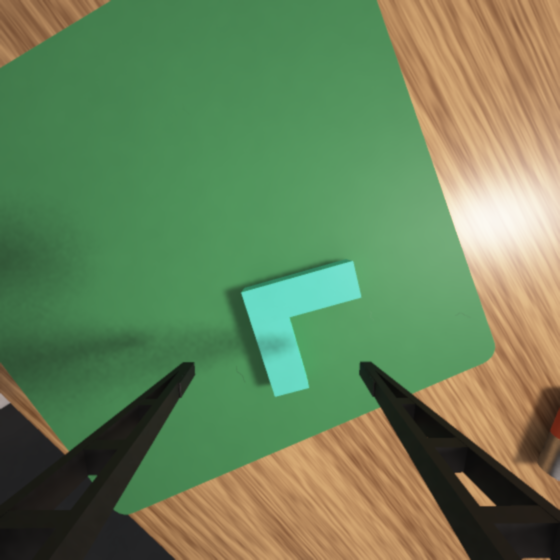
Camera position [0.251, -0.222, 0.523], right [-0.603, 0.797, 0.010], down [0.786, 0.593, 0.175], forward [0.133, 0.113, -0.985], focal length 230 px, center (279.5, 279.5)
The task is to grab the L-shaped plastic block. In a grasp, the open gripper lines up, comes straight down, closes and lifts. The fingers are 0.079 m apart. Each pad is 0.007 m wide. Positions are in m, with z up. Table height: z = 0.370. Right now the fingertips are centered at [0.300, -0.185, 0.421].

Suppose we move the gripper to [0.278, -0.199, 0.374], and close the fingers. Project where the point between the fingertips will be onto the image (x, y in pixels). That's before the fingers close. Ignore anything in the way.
[280, 293]

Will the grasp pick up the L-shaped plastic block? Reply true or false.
false
